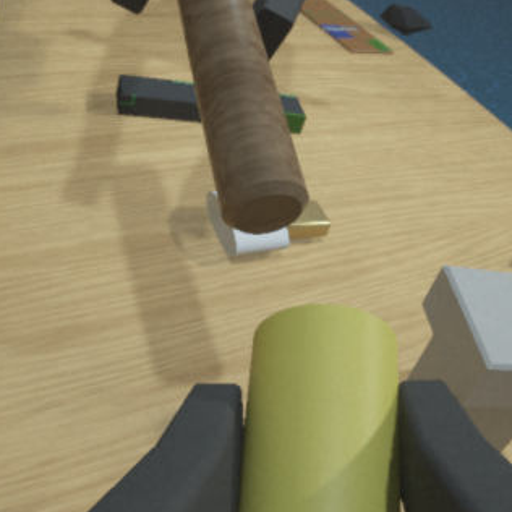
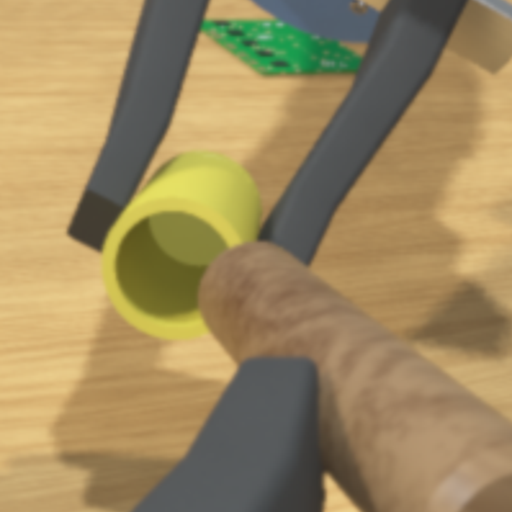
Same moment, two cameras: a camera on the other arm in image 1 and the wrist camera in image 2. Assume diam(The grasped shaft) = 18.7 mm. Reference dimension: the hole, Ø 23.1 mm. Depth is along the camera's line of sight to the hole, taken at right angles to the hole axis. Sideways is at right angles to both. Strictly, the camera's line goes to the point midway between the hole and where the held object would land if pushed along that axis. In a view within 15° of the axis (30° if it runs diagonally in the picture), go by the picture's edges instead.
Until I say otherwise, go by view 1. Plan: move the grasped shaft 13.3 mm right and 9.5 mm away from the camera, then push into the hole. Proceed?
No. Swing the grasped shaft's back end 17 deg right and 9 deg away from the camera, pivoting on its tip. Then make that move, and slide it straight in.
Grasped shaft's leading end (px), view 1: (267, 215)
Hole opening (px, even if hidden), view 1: (325, 344)
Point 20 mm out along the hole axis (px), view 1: (328, 264)
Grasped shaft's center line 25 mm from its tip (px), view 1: (244, 123)
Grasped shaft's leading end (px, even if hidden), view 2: (249, 292)
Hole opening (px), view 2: (174, 269)
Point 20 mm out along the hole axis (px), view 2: (159, 301)
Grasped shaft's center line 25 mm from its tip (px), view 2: (295, 337)
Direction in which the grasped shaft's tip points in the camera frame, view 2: [-0.42, -0.16, 0.89]
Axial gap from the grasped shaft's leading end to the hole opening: 24.3 mm
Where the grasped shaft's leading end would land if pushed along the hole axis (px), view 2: (257, 254)
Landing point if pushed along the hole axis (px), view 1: (256, 313)
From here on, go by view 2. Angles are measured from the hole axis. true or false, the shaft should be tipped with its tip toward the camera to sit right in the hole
true
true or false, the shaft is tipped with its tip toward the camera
false
